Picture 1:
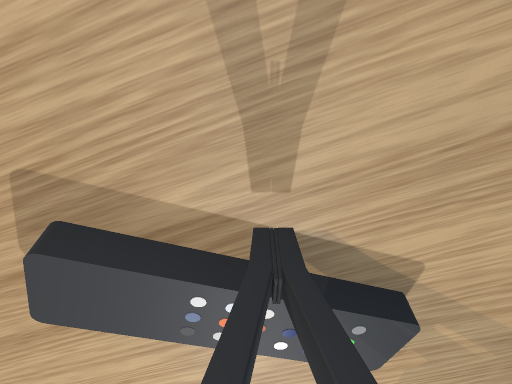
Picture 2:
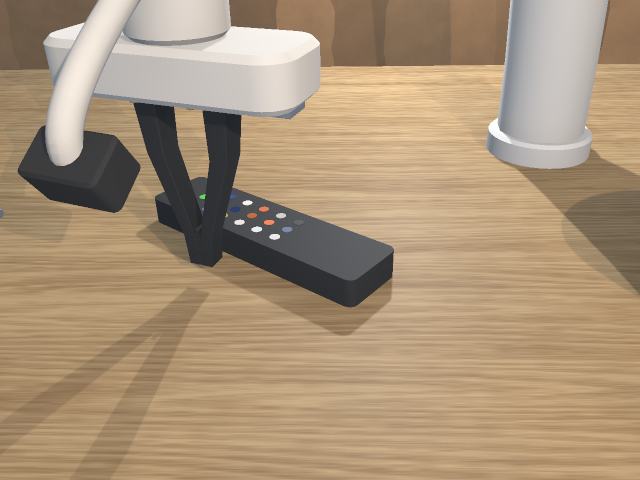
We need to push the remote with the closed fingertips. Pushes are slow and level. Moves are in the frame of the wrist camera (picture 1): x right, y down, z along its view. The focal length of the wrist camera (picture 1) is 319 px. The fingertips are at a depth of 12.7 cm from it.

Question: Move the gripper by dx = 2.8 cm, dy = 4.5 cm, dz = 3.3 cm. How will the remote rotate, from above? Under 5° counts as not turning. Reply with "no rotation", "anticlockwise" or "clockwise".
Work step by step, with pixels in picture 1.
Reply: The push goes from (272, 239) to (325, 320).
In picture 1, it goes mostly down.
The center of mass is at (235, 306). Projected to the push's height, it's at (234, 315).
The push's line passes right of the center of mass.
Pushing down, right of the center of mass, turns it clockwise.
Answer: clockwise

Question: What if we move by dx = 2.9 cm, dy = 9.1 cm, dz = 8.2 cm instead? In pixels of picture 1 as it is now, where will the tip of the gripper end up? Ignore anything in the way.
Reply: (310, 359)

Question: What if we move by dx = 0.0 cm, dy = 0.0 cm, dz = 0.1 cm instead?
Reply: (272, 239)

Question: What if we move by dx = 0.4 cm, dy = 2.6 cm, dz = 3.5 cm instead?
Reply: (277, 280)

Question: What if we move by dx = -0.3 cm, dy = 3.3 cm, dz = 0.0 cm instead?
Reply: (265, 323)
